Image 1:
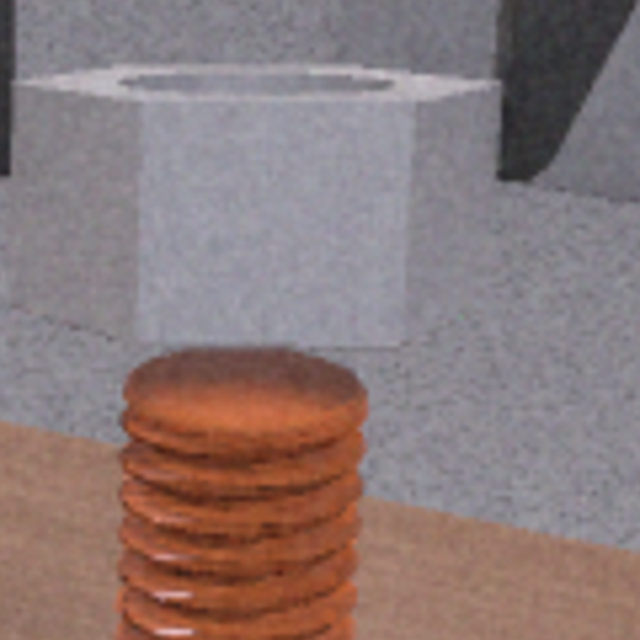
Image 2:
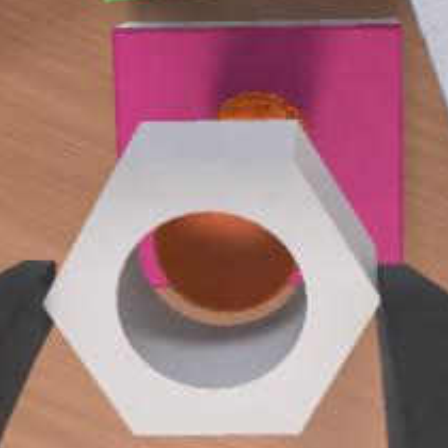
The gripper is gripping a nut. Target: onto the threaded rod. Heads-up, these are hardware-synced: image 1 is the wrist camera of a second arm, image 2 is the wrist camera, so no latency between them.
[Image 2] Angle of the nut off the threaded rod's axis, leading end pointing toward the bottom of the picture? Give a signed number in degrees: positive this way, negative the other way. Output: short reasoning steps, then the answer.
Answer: Leading end at [223, 246]
10 mm back along its center line: [217, 277]
If it were straight, that would be at [217, 268]
The difference has a component of 9.4 px toward the bottom of the picture
At about 8.49 px/mm, that's 9.4 / 8.49 = 1.1 mm
Its back end leans asin(1.1 / 10) = 6° that way, so its leading end points toward the top of the picture
Answer: -6
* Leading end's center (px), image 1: [248, 308]
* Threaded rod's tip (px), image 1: [244, 381]
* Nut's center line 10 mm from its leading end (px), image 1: [252, 177]
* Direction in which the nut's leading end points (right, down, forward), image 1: [0.00, 0.95, 0.30]
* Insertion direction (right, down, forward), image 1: [0.01, 0.91, 0.40]
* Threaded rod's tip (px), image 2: [227, 241]
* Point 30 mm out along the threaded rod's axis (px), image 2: [206, 312]
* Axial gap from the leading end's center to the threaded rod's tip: 6.2 mm
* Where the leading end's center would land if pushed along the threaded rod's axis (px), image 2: [227, 234]
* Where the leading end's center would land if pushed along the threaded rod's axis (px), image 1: [245, 385]

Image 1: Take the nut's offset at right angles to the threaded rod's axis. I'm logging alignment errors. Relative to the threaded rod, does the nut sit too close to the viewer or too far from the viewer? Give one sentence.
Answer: It sits too close to the viewer.

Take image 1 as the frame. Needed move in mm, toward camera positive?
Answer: -0.9 mm
